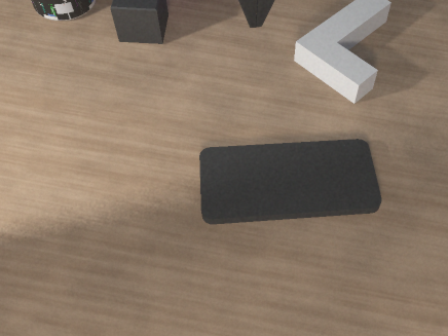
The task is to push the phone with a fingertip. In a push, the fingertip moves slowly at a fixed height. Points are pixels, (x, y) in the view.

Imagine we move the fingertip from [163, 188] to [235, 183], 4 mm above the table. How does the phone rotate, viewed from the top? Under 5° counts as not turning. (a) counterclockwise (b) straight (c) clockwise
b
